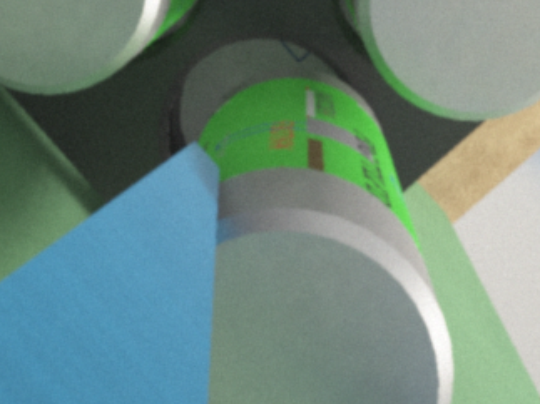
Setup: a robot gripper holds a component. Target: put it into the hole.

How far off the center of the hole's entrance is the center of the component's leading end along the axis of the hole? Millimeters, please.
11.2 mm
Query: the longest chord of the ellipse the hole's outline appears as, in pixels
191
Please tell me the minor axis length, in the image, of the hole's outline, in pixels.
188
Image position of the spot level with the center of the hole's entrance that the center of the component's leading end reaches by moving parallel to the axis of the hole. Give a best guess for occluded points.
(293, 143)
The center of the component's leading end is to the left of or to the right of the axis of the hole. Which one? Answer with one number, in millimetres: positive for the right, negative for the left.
7.8
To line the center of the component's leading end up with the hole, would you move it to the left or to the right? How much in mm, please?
7.8 mm left
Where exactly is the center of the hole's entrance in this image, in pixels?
(261, 134)
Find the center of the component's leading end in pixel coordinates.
(292, 157)
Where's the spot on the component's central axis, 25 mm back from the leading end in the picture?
(290, 198)
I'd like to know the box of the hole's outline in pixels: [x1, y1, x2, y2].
[166, 40, 356, 229]
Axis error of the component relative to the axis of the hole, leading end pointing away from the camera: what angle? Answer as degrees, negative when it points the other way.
-1
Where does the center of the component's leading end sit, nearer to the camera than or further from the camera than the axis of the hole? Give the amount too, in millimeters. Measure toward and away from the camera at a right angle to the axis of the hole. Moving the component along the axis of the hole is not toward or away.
1.0 mm further
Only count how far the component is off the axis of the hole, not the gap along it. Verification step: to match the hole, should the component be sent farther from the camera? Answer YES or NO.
NO
